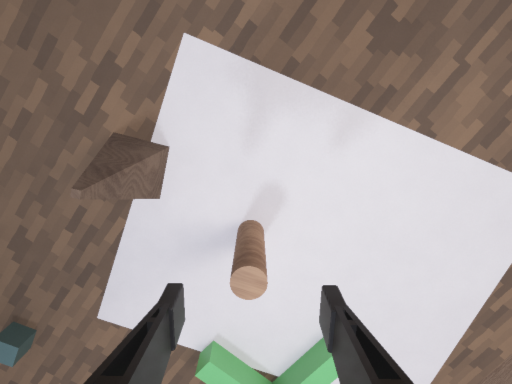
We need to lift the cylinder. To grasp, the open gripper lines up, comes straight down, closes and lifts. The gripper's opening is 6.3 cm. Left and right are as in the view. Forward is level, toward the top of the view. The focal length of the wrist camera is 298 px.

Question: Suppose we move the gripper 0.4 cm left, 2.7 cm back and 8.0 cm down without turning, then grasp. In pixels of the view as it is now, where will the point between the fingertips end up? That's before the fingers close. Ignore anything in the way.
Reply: [248, 268]

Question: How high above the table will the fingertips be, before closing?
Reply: 6.7 cm

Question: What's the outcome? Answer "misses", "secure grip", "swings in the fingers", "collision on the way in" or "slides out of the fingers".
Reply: secure grip

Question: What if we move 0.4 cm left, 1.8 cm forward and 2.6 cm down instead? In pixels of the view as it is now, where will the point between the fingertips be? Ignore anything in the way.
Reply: [246, 244]

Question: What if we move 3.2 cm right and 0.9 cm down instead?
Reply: [316, 292]
